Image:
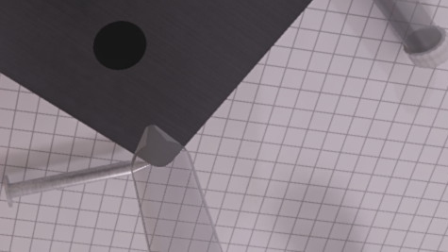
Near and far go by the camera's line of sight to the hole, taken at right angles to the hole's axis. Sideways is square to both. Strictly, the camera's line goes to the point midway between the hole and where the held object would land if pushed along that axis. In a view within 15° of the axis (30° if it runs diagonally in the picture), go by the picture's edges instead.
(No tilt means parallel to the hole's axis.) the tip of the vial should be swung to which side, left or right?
left
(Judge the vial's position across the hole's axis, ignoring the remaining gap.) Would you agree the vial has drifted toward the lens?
Yes
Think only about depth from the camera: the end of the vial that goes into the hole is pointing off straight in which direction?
Toward the camera
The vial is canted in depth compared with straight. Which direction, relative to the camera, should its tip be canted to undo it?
Away from the camera
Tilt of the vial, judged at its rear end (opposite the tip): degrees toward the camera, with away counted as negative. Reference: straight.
-6°
